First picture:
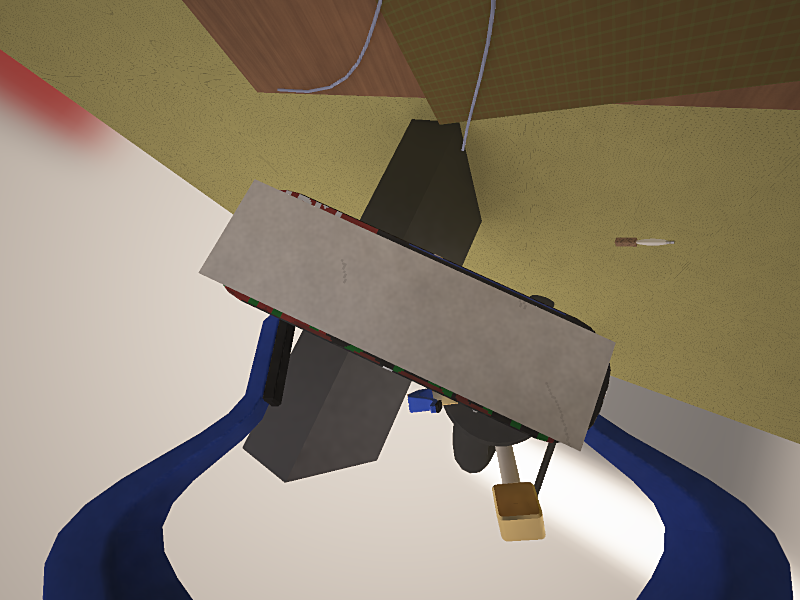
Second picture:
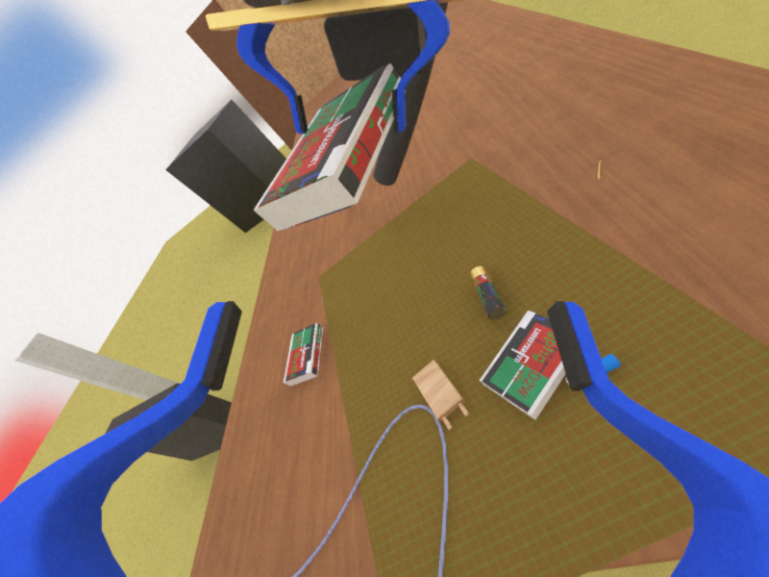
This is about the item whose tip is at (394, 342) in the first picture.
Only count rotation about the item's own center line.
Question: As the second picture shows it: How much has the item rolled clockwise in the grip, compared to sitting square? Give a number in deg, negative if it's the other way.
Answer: -24.6
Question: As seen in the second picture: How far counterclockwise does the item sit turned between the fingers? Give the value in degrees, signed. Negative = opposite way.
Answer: 24.6
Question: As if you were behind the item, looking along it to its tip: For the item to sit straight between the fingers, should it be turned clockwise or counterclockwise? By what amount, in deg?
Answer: 24.6 deg counterclockwise
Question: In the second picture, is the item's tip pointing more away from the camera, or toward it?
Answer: toward
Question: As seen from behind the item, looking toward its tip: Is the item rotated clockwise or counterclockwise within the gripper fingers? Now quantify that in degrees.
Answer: 24.6 deg clockwise
